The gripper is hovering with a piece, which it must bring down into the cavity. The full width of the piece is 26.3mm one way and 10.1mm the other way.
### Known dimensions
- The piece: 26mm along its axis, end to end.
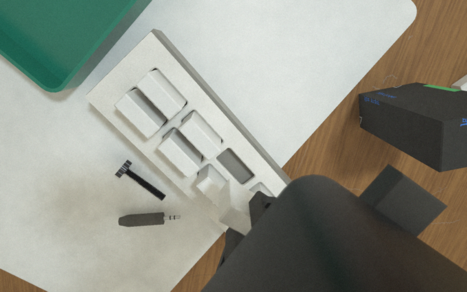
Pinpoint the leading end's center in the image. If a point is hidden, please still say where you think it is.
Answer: (244, 197)

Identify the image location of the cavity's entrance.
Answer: (235, 167)

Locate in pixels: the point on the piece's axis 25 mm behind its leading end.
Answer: (249, 226)

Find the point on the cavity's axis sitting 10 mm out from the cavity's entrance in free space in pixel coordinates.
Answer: (236, 174)

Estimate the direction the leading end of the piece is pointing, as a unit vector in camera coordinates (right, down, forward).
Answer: [-0.04, -0.32, 0.95]

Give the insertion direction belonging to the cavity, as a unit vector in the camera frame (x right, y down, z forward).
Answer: [-0.04, -0.33, 0.94]

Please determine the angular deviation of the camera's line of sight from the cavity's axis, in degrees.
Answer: 23.7 deg

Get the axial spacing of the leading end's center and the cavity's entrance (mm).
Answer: 46.4 mm

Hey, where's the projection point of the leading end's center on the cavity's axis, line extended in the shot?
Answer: (239, 203)

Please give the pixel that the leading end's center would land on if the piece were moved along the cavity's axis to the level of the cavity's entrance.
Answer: (239, 163)

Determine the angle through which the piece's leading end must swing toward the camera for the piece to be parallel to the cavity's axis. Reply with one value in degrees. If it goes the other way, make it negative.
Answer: 0.3

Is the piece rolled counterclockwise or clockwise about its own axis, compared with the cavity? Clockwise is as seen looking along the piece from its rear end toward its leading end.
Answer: counterclockwise

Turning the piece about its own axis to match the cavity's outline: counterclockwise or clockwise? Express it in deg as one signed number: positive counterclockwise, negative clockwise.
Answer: -14.9

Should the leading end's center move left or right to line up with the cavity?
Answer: left

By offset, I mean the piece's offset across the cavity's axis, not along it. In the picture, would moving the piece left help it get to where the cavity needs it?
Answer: Yes

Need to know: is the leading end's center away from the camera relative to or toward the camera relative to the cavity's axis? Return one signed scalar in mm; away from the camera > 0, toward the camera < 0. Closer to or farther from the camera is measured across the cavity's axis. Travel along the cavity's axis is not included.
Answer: -3.2
